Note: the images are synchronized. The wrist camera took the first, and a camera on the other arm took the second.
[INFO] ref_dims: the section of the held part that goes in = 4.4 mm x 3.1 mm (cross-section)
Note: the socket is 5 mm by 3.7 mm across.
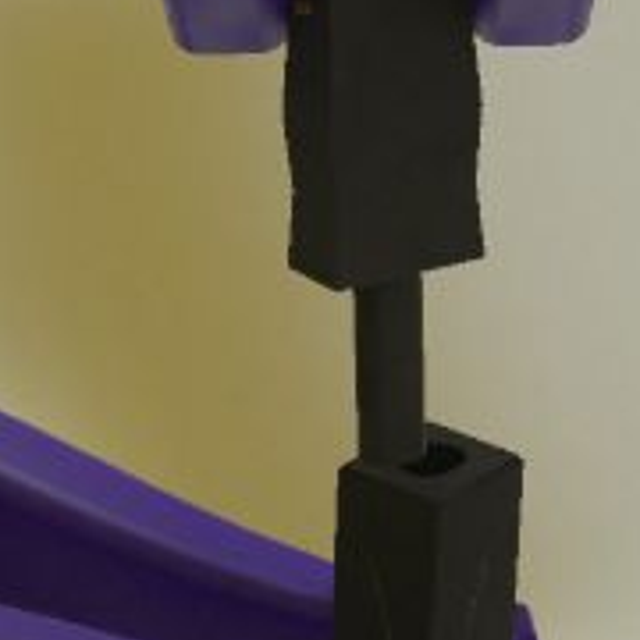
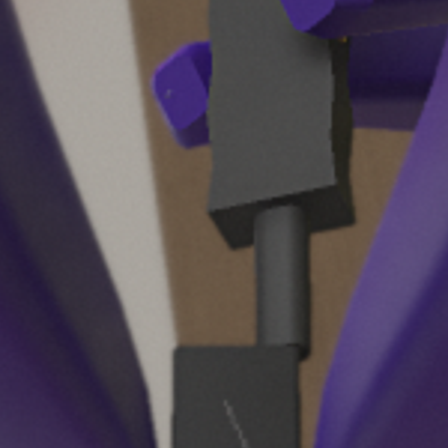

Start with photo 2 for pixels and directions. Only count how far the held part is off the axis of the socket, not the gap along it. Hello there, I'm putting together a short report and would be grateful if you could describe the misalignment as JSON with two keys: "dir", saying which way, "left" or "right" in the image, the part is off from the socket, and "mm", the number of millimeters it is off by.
{"dir": "right", "mm": 3.6}

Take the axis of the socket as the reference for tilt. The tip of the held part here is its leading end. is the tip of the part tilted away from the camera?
yes

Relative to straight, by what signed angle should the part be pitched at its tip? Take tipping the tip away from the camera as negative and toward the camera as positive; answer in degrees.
+5°
